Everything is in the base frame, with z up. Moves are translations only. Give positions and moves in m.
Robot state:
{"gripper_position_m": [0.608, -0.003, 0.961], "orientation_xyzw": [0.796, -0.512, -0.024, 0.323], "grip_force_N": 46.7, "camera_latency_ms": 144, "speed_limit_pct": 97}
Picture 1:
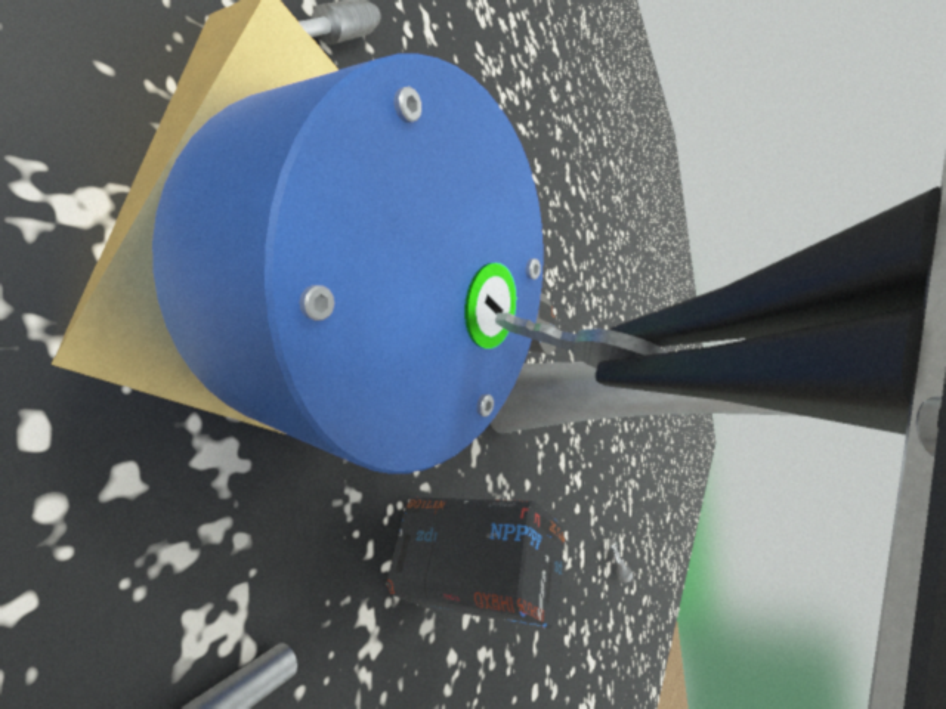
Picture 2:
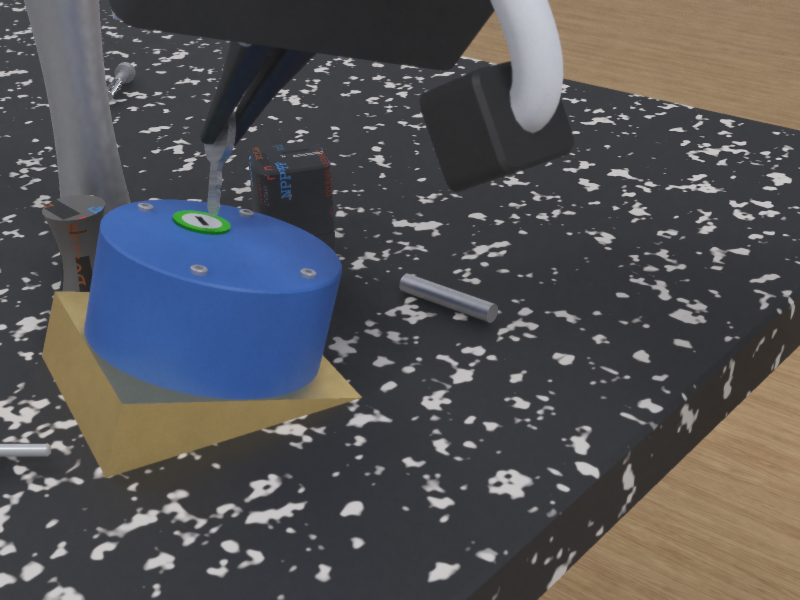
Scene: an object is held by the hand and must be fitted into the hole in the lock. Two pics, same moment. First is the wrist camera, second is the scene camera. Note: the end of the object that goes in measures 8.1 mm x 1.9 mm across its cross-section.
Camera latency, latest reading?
144 ms
